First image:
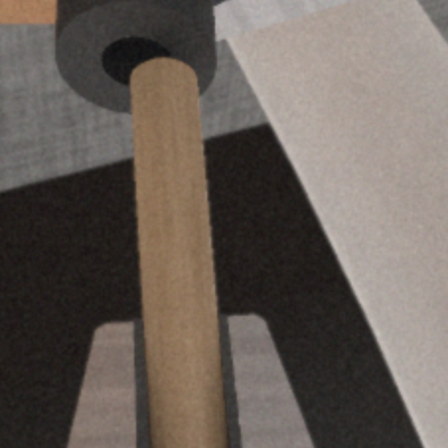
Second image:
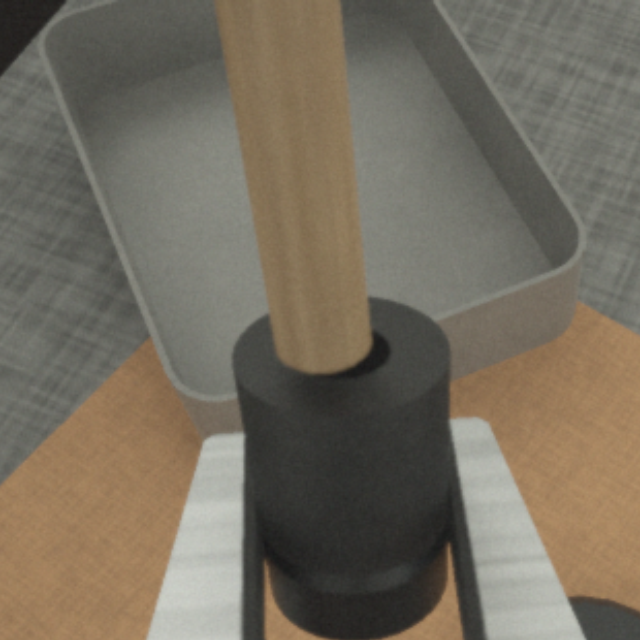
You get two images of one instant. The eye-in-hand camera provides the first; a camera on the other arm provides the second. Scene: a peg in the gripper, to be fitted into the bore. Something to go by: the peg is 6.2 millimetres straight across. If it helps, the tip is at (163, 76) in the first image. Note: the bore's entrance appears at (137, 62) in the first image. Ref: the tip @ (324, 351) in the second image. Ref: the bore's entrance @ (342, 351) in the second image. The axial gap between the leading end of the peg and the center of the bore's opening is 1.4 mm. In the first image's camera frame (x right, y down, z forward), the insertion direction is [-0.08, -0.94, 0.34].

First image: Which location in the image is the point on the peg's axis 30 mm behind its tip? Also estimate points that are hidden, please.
(184, 377)
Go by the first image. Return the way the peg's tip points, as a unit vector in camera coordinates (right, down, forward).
[-0.11, -0.94, 0.32]
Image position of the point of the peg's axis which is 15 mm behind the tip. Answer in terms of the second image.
(294, 122)
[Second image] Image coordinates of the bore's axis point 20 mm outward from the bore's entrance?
(317, 37)
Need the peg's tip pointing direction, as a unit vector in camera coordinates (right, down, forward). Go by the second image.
[0.00, 0.72, 0.70]
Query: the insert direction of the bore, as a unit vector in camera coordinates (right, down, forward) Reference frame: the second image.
[-0.04, 0.73, 0.68]
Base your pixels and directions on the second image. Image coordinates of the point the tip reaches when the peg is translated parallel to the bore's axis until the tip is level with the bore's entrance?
(326, 369)
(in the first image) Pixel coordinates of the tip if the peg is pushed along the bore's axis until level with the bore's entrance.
(163, 64)
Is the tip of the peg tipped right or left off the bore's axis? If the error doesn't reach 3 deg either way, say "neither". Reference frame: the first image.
neither
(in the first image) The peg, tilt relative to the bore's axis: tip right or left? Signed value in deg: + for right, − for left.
-1.9
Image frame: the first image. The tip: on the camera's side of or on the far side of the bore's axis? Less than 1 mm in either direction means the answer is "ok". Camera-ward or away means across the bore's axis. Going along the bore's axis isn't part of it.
ok
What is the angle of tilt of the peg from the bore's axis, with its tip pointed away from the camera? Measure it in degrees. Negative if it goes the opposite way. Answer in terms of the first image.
-1.2
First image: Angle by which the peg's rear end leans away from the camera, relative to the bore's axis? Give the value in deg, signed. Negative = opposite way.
1.2
